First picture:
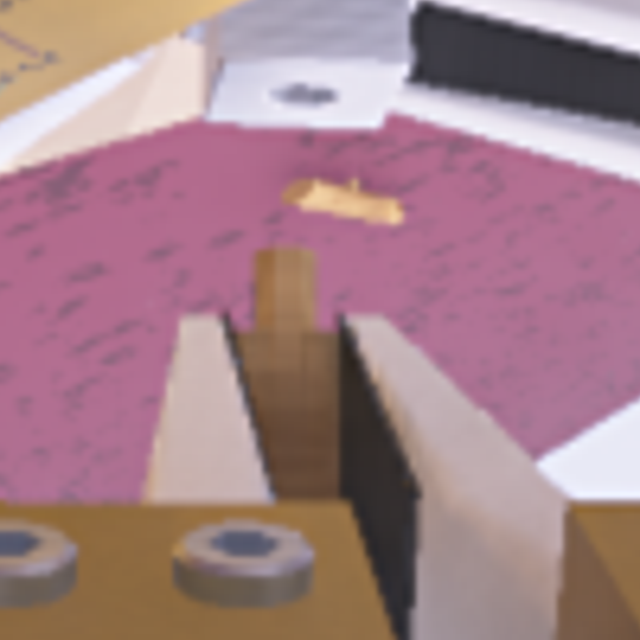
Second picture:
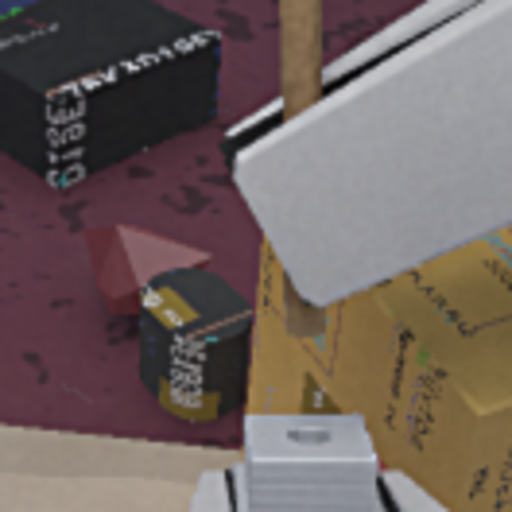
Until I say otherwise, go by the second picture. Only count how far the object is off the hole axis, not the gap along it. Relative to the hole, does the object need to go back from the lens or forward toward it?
Forward toward the lens, 1.2 mm.
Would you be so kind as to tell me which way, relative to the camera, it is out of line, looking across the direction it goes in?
Away from the camera
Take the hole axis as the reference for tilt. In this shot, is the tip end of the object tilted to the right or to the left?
It's tilted to the right.
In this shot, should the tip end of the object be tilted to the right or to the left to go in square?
It should be tilted to the left.
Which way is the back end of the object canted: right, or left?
It's canted left.
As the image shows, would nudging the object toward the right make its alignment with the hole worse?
No
